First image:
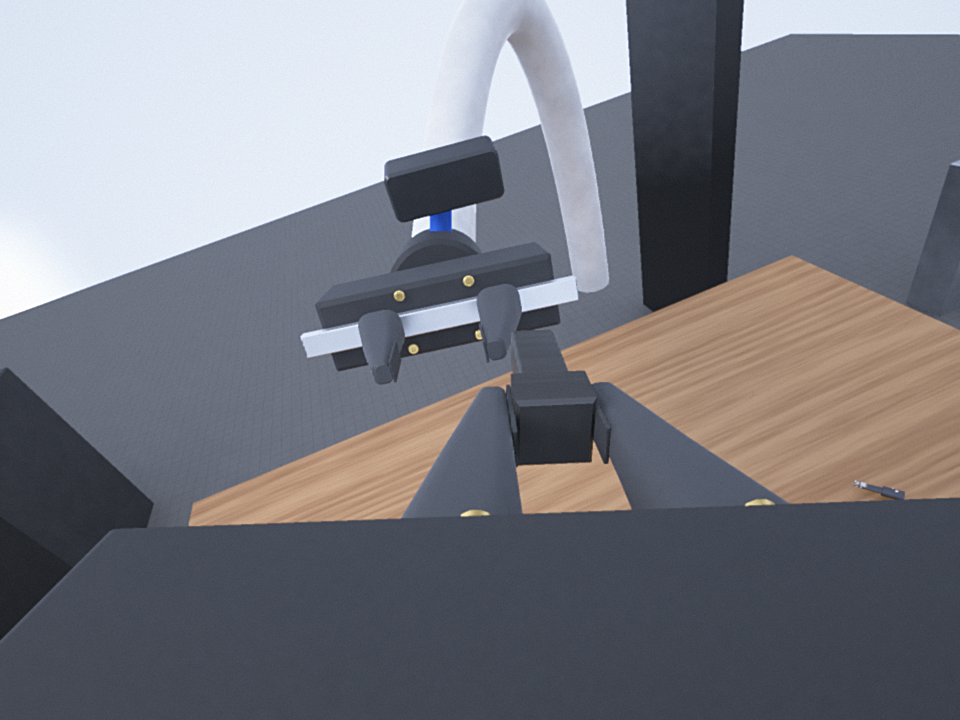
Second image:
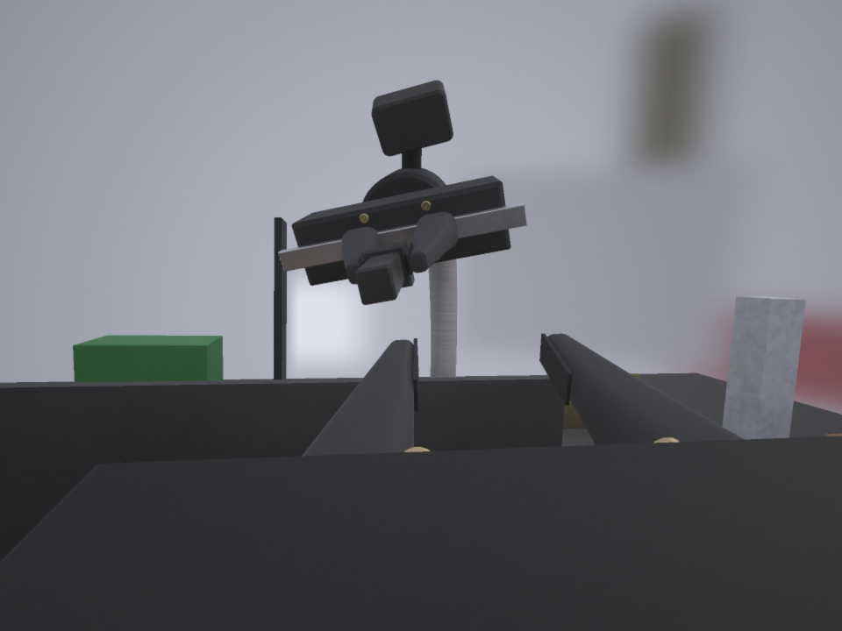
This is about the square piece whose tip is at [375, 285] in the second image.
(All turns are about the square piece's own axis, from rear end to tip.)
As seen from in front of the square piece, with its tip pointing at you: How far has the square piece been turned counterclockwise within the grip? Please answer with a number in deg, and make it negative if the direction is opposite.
0
